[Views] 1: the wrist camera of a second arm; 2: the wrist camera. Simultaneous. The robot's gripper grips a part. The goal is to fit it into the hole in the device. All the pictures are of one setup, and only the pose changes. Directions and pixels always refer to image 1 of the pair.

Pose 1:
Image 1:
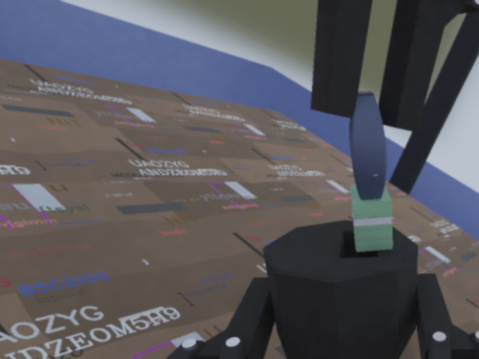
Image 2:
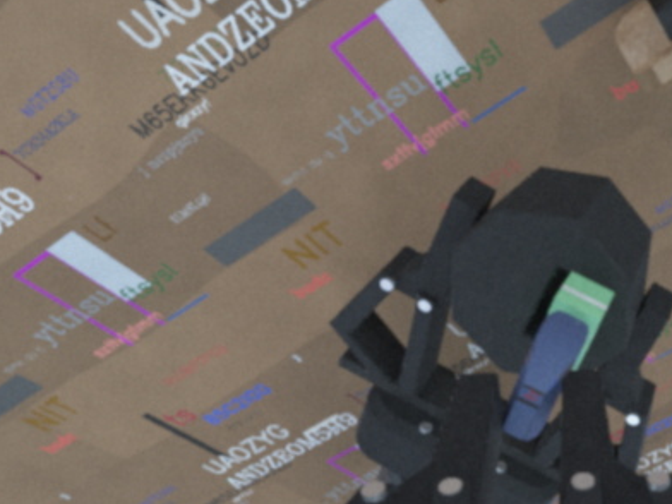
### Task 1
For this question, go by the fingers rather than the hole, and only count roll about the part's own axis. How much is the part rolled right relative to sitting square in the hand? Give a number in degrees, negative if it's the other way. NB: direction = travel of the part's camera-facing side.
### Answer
-24
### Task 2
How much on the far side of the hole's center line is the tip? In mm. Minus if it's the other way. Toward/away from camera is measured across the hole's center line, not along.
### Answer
2.8
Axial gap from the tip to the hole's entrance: 0.7 mm

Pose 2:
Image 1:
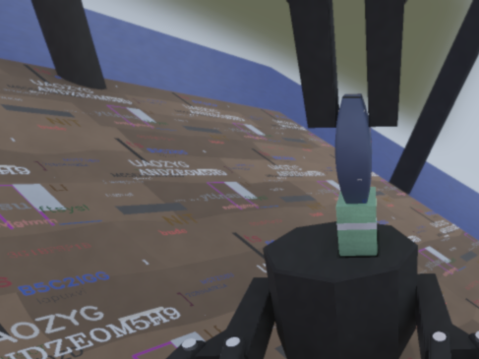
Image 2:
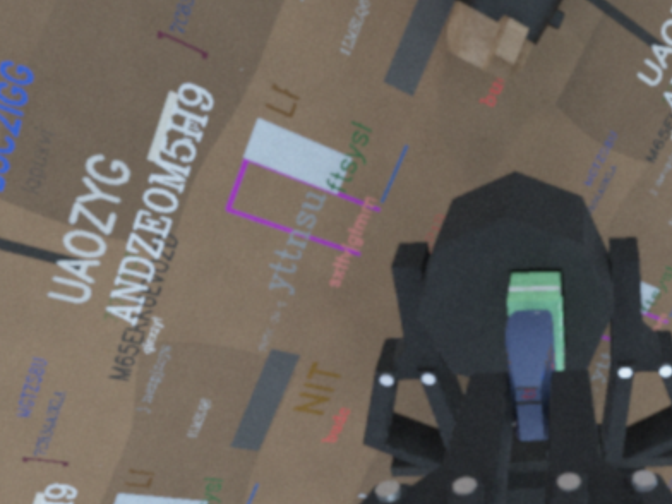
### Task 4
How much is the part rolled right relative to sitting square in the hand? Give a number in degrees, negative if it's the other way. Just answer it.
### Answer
0
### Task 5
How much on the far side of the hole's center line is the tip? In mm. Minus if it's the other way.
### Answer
0.0
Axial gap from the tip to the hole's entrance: 0.1 mm

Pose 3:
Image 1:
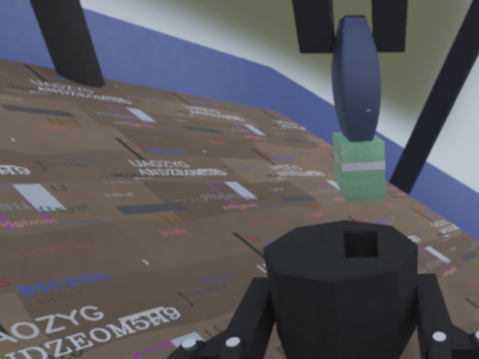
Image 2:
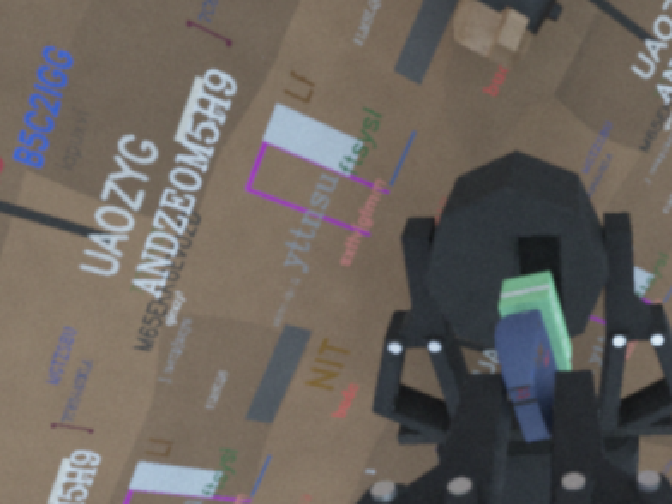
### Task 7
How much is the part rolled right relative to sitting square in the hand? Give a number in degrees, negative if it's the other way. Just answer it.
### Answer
11
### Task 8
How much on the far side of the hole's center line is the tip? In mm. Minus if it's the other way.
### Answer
-2.5
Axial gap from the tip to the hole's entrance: 21.8 mm

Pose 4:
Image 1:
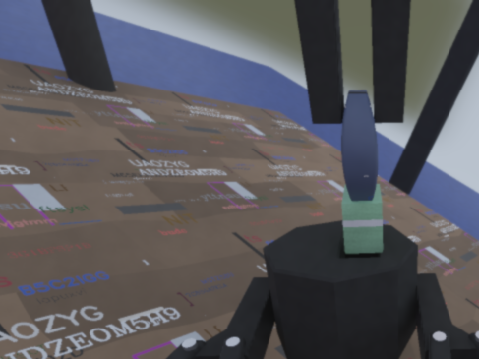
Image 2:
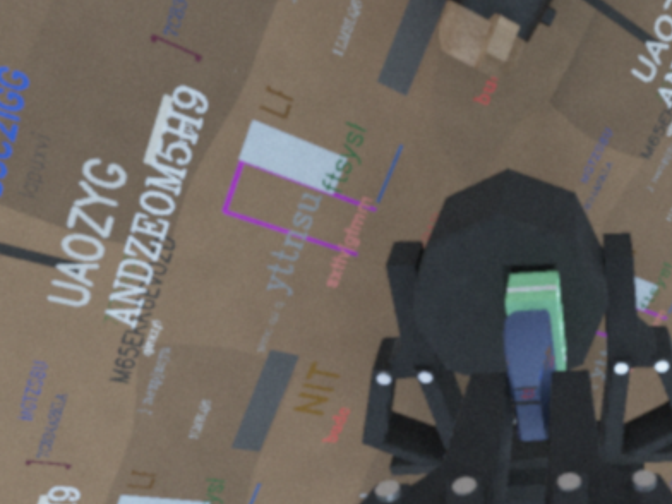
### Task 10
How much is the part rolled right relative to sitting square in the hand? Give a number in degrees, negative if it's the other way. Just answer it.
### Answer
2
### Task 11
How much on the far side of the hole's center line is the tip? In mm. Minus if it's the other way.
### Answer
-0.7
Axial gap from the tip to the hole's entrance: 1.4 mm

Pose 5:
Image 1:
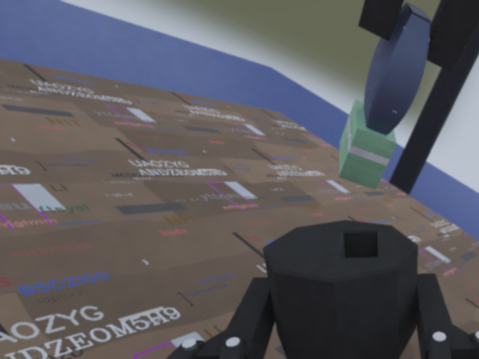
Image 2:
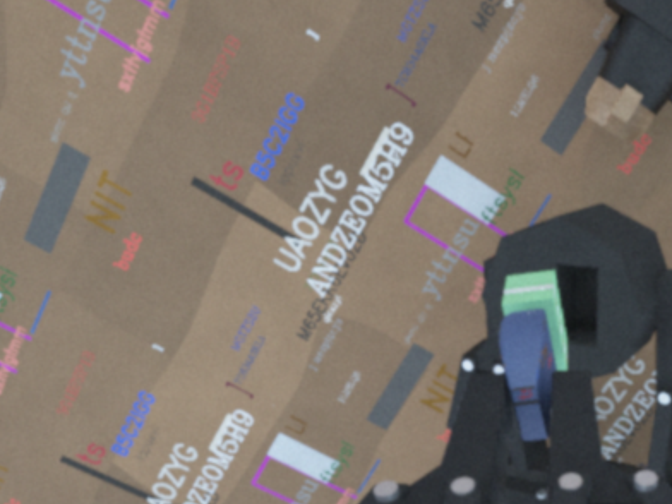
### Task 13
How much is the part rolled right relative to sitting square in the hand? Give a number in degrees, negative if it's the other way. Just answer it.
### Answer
6
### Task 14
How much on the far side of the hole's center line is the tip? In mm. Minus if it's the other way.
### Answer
5.5
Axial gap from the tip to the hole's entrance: 29.1 mm
